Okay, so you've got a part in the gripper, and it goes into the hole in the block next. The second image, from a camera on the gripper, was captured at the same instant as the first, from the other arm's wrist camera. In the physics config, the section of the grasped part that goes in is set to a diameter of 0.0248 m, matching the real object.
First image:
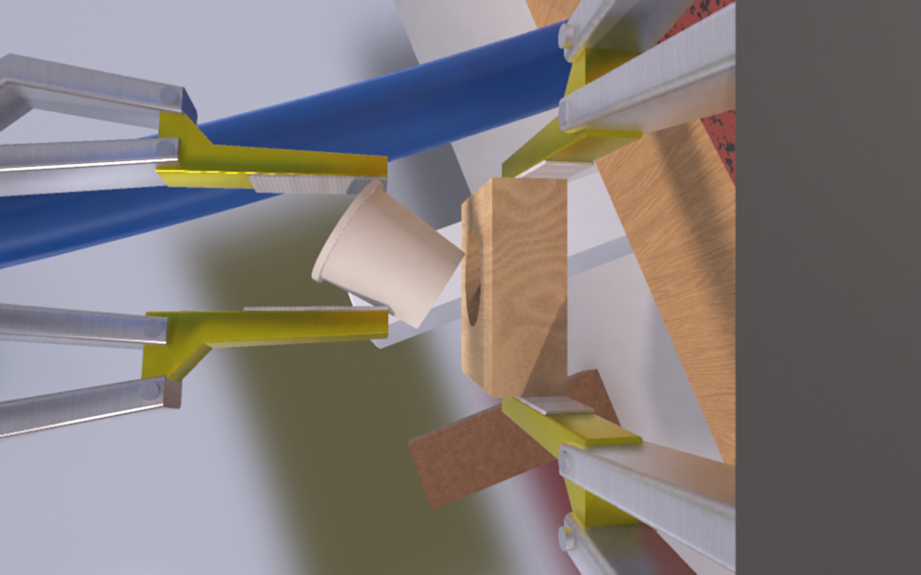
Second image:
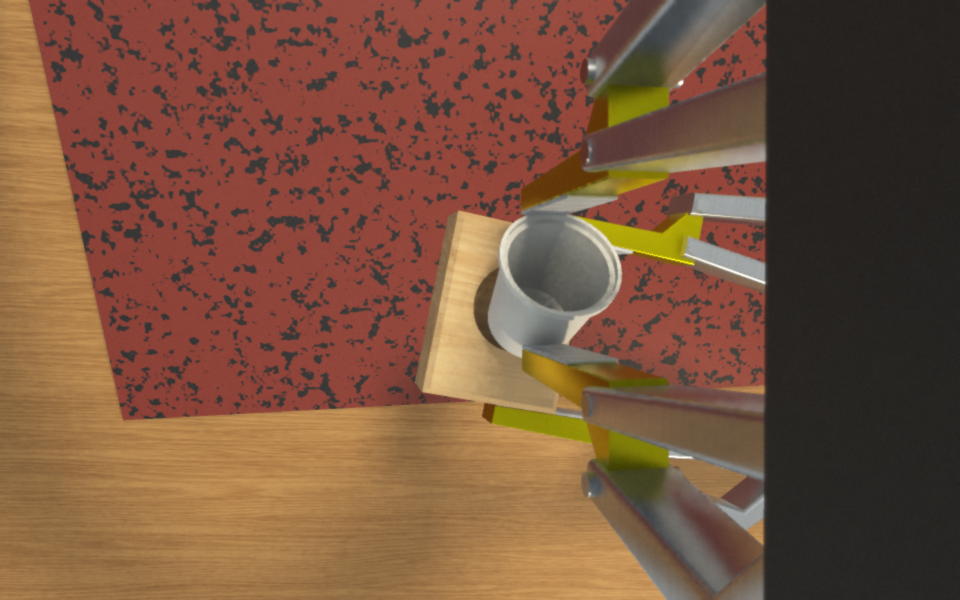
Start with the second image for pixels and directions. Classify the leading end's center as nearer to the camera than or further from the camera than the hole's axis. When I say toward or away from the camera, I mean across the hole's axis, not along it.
Further

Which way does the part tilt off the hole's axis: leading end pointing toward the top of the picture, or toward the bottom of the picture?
Down

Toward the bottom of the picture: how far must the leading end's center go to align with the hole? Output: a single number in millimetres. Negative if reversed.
-3.5
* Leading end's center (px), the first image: (441,290)
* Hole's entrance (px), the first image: (472,278)
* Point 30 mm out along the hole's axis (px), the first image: (364,278)
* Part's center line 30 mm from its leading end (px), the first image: (349,231)
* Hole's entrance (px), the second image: (516,307)
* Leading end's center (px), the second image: (529,321)
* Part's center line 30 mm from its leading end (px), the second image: (560,264)
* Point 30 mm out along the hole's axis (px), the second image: (546,312)
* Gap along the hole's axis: 9.1 mm
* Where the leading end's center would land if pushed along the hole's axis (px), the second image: (520,320)
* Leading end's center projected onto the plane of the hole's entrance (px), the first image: (473,290)

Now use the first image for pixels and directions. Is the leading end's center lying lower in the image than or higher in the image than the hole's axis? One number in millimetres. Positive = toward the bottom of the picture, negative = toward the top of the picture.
3.5
